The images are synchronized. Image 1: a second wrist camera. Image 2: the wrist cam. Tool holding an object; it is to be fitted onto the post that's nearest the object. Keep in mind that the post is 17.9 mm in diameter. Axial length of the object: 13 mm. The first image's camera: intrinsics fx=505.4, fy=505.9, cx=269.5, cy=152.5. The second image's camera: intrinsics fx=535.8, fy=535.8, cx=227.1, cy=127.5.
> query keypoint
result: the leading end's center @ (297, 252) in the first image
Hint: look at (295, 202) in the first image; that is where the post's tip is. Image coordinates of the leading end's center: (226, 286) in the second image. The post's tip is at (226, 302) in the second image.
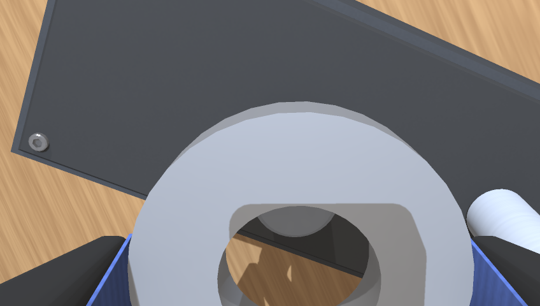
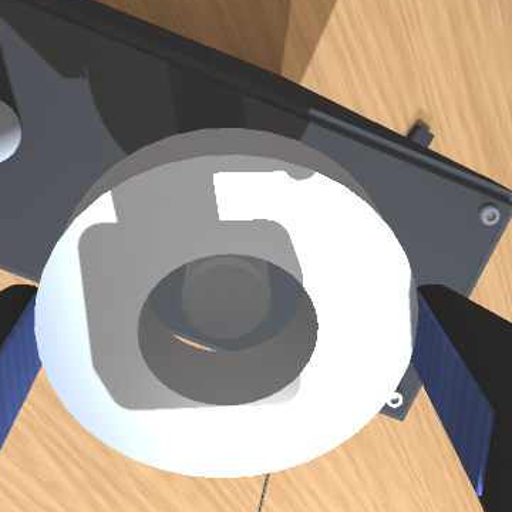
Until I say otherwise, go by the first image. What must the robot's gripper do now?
Swing the object's back end 8 degrees to the far side, pivoting on its leading end. Move the object 7.1 mm to the near side. Then guide it straight on.
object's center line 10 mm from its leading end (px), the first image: (298, 276)
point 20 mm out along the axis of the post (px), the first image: (301, 256)
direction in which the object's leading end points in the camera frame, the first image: [0.03, -0.24, 0.97]
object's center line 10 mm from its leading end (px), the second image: (227, 322)
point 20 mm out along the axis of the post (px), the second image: (226, 365)
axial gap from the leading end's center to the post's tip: 7.5 mm
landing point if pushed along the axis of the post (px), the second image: (226, 268)
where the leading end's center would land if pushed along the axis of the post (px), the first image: (295, 232)
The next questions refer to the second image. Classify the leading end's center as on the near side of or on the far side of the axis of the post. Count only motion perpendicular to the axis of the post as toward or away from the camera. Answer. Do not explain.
near side
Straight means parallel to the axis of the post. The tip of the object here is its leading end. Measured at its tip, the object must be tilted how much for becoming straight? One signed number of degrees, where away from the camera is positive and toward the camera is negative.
+8°
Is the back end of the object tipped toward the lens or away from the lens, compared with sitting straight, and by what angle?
Away from the lens, 8°
